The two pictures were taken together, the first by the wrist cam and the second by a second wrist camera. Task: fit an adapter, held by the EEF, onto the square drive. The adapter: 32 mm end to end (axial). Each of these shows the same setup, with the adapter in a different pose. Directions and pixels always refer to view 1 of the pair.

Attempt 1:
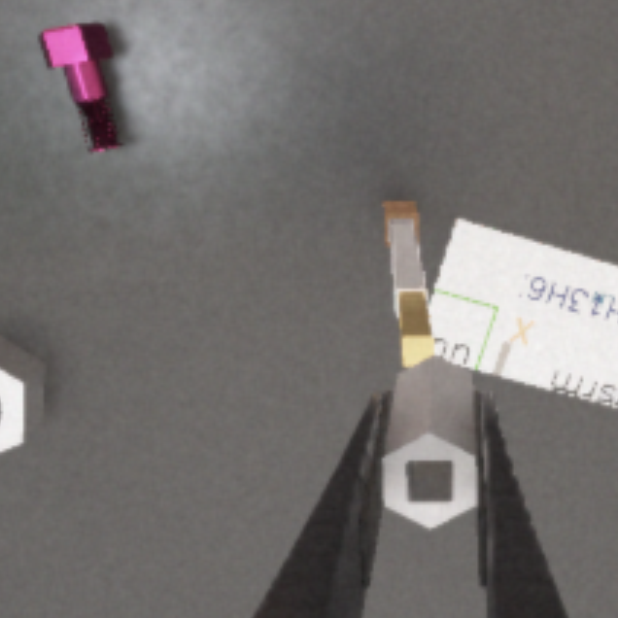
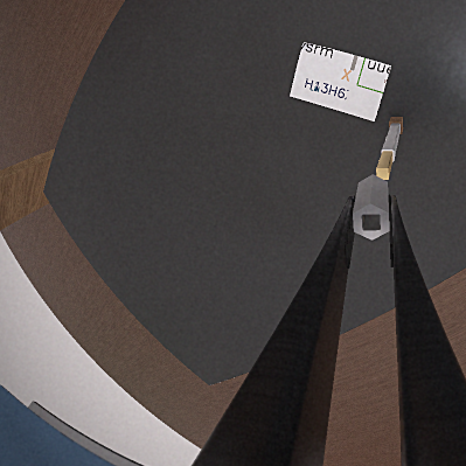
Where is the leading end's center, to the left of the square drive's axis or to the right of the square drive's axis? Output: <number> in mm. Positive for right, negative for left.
2

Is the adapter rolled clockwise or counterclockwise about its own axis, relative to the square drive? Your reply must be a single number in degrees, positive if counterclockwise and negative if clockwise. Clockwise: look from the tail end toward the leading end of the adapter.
0.0
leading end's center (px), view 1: (435, 392)

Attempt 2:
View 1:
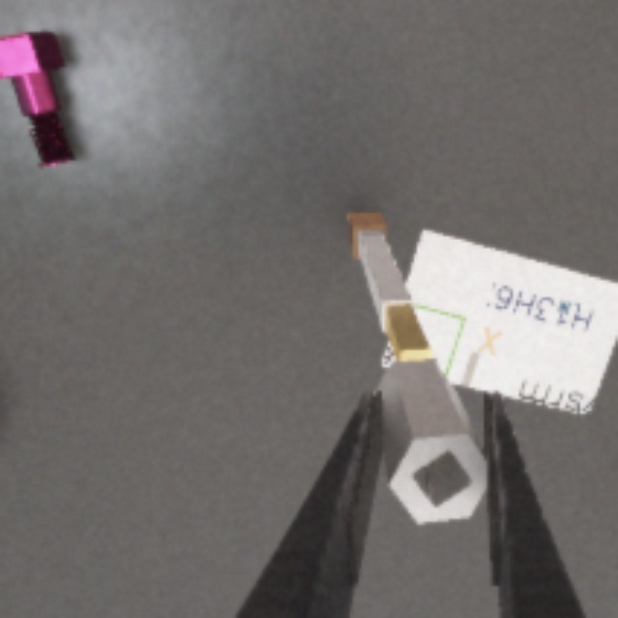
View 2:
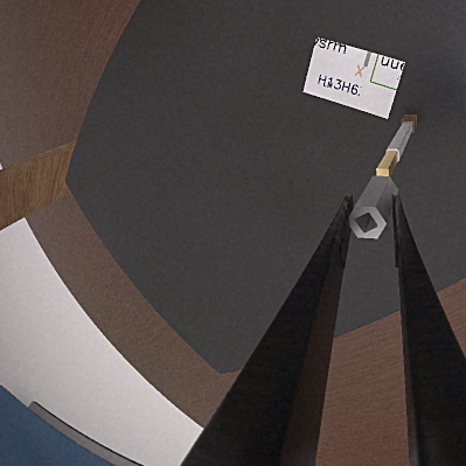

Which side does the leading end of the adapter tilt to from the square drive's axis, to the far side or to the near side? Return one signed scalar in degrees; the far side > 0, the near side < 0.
0.0

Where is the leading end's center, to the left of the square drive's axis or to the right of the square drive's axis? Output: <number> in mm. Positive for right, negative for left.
-2

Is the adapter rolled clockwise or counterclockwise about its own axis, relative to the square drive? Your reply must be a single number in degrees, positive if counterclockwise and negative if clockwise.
31.0
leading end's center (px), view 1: (413, 394)

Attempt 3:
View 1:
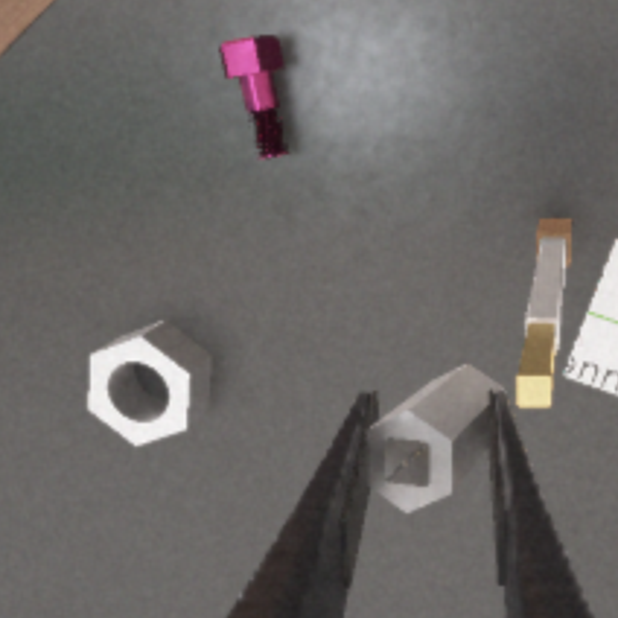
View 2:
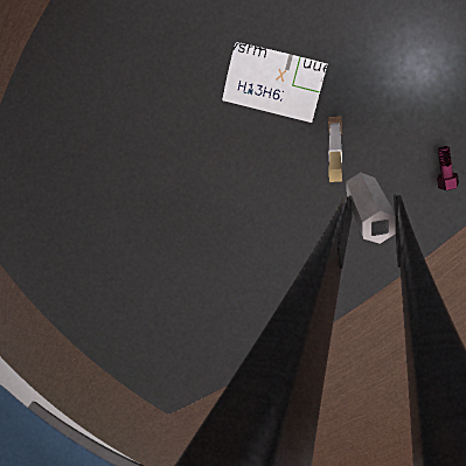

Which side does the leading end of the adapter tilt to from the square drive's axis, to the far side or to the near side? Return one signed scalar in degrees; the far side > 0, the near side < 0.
6.4

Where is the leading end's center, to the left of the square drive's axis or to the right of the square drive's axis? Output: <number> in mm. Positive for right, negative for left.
-11

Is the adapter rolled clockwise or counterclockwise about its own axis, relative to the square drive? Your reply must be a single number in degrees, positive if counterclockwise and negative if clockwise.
0.0
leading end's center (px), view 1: (467, 404)

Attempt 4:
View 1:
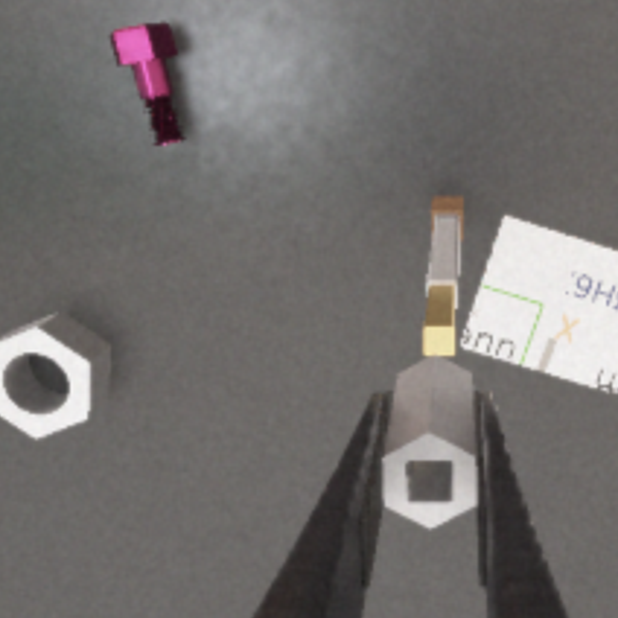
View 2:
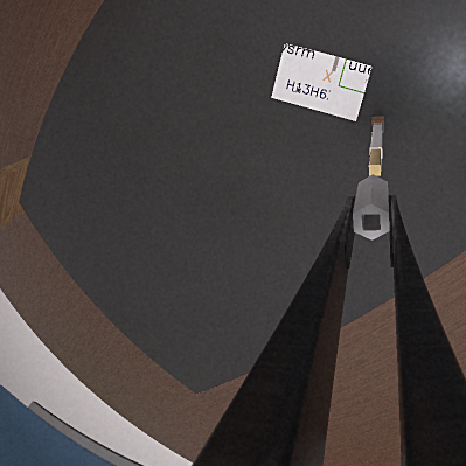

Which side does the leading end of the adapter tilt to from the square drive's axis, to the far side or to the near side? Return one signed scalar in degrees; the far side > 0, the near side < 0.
0.0

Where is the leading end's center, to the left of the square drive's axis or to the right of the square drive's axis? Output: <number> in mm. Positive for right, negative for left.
0

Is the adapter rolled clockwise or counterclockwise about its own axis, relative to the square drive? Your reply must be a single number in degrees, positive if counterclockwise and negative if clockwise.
0.0
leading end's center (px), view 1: (435, 392)

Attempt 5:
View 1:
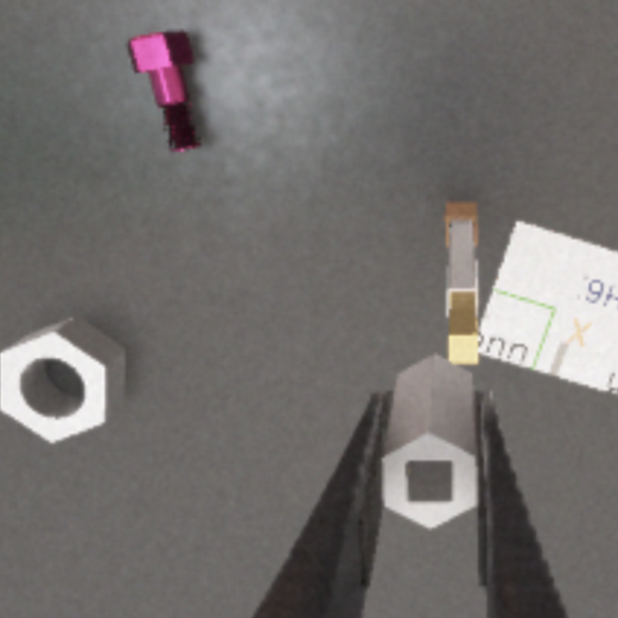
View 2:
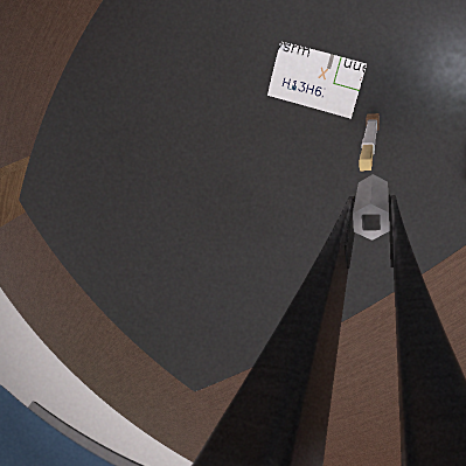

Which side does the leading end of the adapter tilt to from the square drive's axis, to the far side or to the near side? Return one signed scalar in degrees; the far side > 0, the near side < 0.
0.0

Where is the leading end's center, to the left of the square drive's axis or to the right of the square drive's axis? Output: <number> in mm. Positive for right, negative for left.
-5

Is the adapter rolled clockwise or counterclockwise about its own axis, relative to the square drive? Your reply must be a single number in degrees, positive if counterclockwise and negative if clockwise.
0.0
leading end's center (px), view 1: (435, 392)
